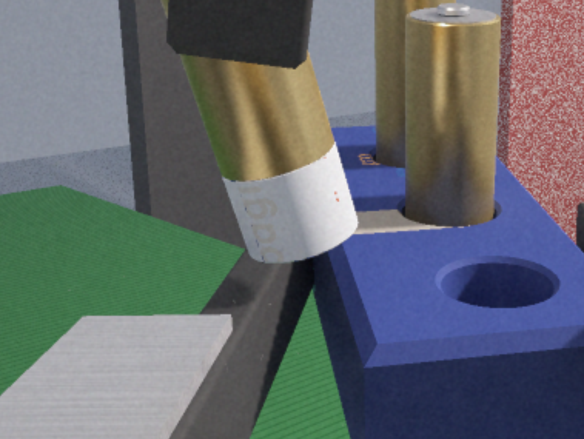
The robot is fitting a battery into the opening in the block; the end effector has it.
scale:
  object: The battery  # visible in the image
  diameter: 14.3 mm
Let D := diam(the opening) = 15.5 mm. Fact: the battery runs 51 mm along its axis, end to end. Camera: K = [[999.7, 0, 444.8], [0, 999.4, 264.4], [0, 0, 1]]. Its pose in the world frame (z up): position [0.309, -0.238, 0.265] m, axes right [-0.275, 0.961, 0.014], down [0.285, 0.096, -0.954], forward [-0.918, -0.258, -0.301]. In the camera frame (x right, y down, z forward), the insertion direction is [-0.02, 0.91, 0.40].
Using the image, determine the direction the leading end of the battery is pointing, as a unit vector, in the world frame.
[-0.21, 0.19, -0.96]
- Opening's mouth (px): (497, 280)
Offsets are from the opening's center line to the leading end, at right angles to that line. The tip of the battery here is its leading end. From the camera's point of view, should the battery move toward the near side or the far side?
Toward the far side.
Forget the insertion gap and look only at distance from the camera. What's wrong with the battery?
Too close to the camera.
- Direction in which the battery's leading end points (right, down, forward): [0.22, 0.87, 0.43]
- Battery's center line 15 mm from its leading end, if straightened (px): (299, 123)
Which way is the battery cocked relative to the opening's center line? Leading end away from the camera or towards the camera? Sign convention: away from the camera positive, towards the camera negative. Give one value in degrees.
2
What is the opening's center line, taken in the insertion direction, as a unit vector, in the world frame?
[-0.11, -0.03, -0.99]
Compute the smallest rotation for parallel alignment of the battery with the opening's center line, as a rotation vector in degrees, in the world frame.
[-13, -6, 2]
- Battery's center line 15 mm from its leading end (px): (268, 128)
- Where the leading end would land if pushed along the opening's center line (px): (306, 295)
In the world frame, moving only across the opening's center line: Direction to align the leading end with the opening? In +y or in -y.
+y
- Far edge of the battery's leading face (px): (308, 216)
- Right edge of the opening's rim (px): (554, 280)
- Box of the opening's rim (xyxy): [440, 257, 554, 305]
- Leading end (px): (304, 238)
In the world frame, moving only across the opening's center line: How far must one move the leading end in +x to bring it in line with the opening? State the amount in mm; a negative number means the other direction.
-12.4
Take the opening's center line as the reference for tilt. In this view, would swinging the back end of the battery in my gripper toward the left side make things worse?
Yes
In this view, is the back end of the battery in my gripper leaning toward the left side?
Yes
